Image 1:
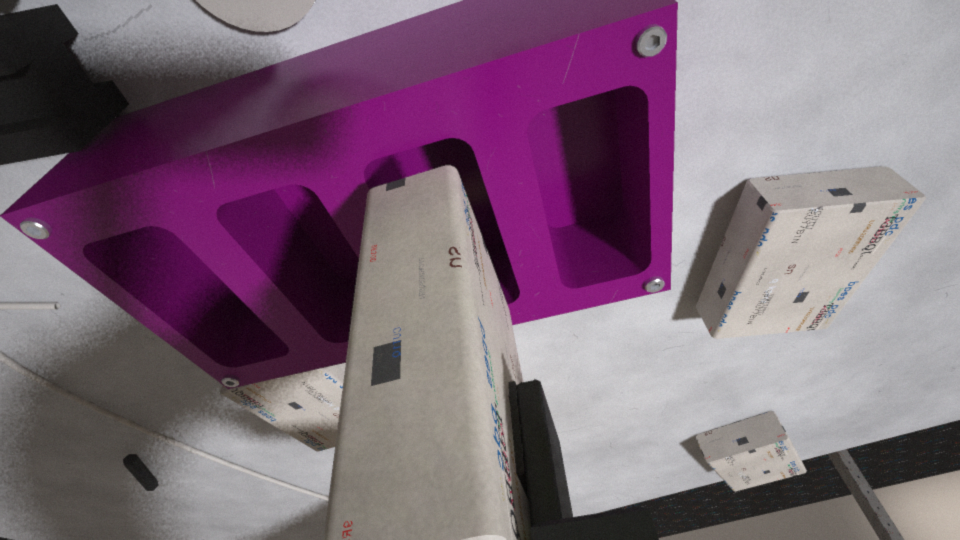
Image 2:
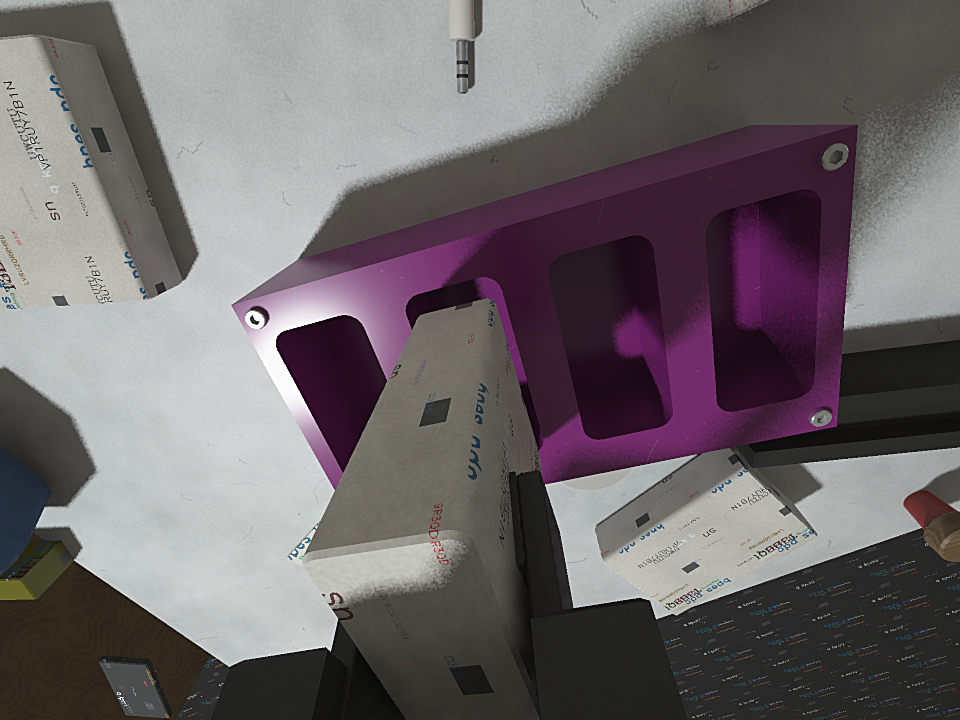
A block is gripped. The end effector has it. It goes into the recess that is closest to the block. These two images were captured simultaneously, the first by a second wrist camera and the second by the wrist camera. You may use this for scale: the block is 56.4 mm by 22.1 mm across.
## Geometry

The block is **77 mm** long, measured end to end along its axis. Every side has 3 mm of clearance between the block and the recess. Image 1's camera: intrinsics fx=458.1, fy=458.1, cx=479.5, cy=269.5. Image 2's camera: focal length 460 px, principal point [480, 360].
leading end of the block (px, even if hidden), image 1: [447, 260]
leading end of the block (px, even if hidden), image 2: [483, 394]

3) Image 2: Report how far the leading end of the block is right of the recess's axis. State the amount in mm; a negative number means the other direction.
1.3

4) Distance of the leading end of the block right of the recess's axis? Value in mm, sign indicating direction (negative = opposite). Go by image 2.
1.3

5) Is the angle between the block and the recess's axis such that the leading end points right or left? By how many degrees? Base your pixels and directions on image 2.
2 degrees right

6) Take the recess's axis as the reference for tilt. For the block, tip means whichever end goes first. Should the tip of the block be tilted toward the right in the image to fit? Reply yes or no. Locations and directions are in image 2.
no
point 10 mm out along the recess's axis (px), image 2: [478, 398]
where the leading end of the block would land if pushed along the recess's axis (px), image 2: [483, 381]

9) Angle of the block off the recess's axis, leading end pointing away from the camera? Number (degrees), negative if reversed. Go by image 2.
-1
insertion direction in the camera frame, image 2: [0.03, -0.45, 0.89]
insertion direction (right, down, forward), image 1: [-0.06, -0.70, 0.71]
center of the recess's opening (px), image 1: [452, 243]
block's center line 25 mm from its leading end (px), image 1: [453, 332]

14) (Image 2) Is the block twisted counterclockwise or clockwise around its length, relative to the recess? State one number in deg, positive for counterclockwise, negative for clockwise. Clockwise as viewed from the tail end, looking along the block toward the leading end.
0

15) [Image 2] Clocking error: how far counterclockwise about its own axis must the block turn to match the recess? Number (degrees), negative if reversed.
0
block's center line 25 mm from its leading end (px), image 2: [476, 449]
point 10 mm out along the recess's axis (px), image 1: [452, 267]
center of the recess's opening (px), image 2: [479, 381]
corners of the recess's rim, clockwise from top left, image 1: [356, 164], [467, 132], [523, 301], [441, 319]
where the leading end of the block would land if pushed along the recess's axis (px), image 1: [447, 242]
